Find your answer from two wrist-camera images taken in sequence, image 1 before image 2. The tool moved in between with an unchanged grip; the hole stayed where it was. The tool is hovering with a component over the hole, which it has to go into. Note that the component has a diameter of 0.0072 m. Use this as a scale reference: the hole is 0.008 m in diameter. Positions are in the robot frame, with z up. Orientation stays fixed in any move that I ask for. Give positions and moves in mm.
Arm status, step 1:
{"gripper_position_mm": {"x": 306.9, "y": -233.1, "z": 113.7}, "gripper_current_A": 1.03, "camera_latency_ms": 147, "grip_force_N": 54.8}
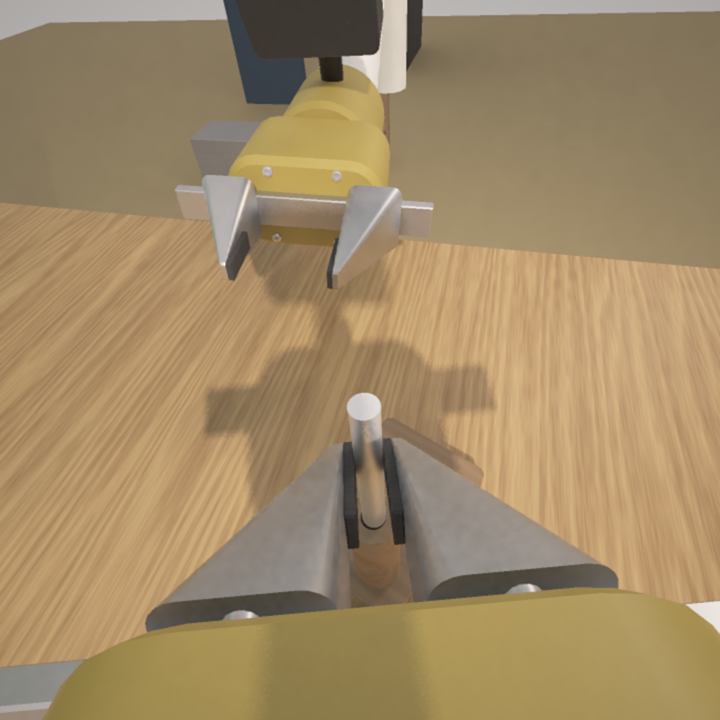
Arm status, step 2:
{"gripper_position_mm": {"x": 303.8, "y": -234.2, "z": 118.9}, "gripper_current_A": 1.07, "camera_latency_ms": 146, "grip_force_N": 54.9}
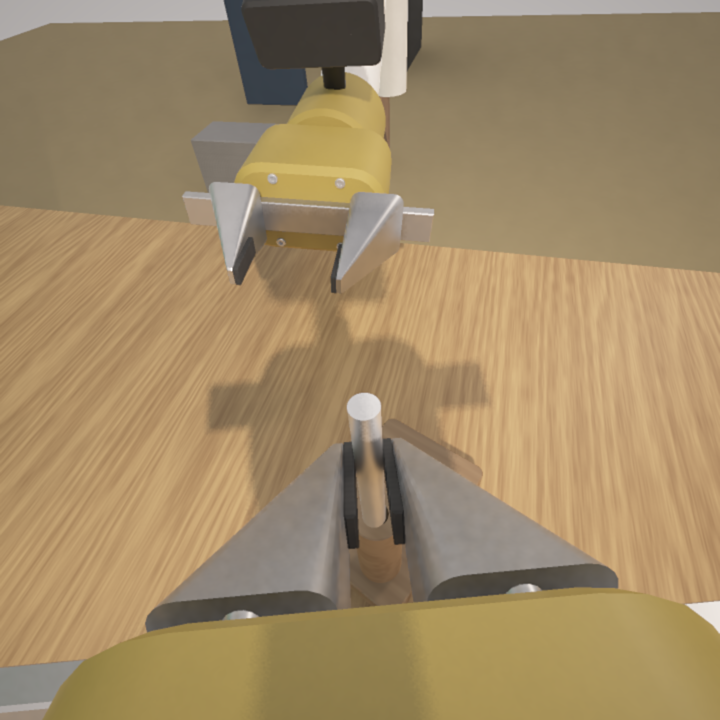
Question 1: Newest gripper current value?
1.07 A
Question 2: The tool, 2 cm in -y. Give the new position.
{"x": 303.8, "y": -254.2, "z": 118.9}
